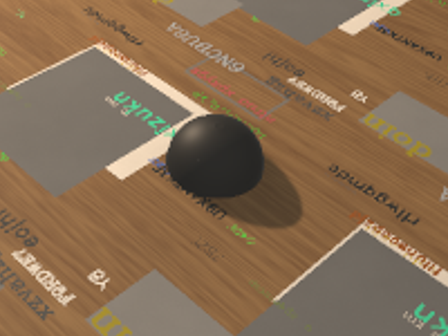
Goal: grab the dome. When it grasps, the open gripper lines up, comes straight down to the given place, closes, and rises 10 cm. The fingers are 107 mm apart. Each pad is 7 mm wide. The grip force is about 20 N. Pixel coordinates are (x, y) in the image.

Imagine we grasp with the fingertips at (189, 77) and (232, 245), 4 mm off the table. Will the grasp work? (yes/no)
yes
